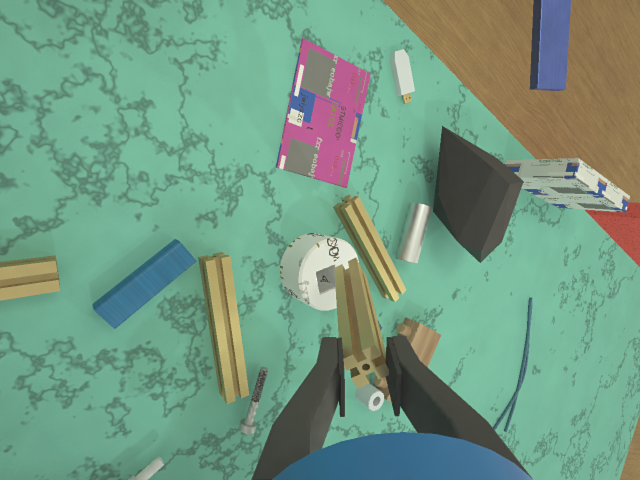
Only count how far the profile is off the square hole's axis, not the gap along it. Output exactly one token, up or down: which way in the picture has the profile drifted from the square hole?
up
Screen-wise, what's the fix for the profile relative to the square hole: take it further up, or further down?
Take it further down on the screen.
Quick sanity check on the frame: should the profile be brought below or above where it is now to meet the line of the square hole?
Below
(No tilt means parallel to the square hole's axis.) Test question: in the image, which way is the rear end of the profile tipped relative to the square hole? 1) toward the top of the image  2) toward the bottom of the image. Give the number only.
2
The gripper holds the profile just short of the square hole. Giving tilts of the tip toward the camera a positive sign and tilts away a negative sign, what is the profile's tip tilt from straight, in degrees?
-28°
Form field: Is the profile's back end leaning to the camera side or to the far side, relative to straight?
The back end leans 28° to the camera side.
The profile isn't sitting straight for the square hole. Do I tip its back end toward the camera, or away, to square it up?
Away
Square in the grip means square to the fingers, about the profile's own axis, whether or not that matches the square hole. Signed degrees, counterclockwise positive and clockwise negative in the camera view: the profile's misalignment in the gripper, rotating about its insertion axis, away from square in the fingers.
27°
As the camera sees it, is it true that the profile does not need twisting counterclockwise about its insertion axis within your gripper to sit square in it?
Yes
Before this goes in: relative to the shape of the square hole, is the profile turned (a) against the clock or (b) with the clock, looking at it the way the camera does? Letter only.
a
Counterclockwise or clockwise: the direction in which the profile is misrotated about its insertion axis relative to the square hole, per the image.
counterclockwise
